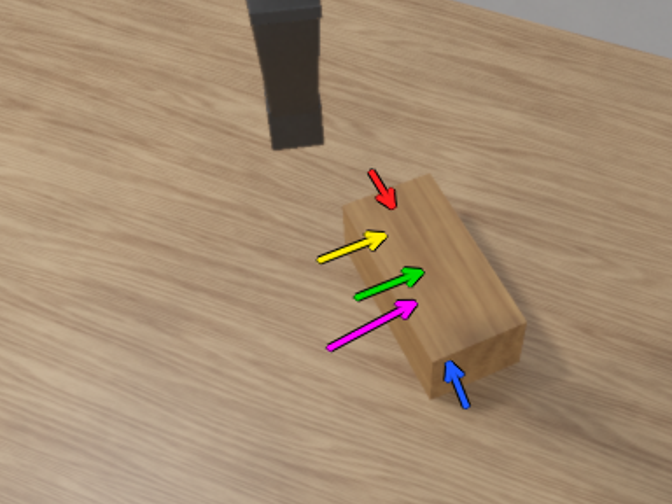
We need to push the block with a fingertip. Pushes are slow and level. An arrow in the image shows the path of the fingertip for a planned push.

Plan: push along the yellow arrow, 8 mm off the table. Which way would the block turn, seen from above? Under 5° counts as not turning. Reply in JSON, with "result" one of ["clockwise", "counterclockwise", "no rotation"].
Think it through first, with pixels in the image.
The push goes from (320, 260) to (382, 235).
In the image, it goes mostly right.
The center of mass is at (430, 283). Projected to the push's height, it's at (429, 295).
The push's line passes above the center of mass.
Pushing right, above the center of mass, turns it clockwise.
Answer: {"result": "clockwise"}
